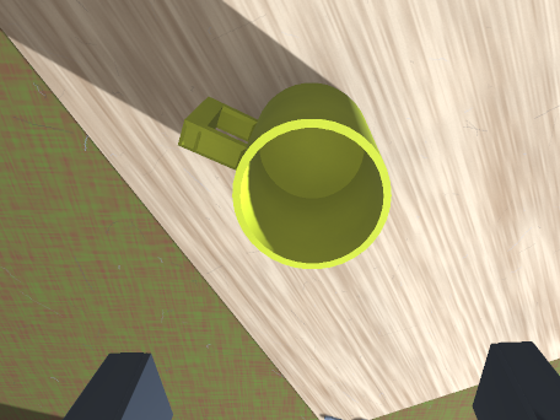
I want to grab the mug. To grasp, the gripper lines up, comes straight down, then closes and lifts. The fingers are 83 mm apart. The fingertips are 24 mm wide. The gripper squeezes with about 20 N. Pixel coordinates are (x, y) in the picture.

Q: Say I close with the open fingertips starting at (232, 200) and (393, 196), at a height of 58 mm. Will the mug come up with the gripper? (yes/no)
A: yes
